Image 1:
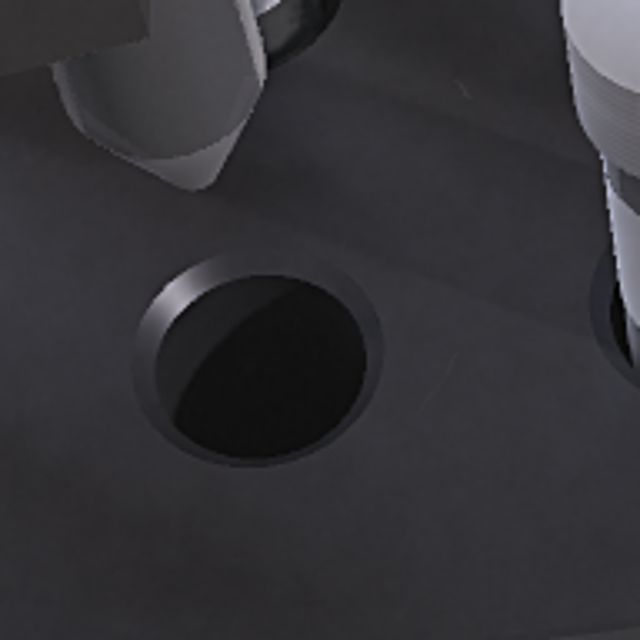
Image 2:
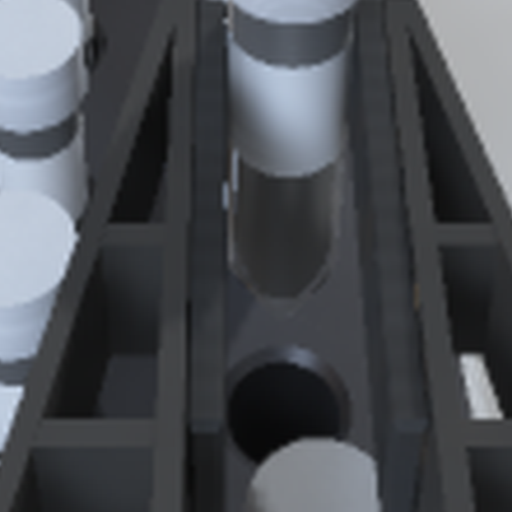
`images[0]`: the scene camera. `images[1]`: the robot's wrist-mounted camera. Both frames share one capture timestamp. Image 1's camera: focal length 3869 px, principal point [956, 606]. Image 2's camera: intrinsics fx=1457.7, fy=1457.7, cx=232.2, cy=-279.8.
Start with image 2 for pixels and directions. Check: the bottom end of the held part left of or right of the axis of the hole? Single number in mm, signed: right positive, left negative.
-0.6
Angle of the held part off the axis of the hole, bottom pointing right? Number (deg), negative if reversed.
0
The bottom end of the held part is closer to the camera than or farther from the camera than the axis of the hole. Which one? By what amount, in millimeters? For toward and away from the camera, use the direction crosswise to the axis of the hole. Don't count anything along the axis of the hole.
Closer, 0.4 mm
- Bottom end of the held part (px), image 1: [194, 169]
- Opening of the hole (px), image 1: [257, 356]
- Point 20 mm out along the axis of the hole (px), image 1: [191, 150]
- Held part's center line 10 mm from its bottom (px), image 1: [156, 53]
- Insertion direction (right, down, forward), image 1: [-0.01, 0.42, 0.91]
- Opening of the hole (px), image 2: [283, 409]
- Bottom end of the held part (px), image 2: [280, 306]
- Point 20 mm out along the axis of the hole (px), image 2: [288, 285]
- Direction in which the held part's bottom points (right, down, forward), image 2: [0.00, 0.81, 0.58]
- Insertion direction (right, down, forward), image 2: [0.00, 0.81, 0.58]
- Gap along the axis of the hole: 17.3 mm
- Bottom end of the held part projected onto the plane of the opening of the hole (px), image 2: [277, 412]
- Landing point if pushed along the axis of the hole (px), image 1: [251, 345]
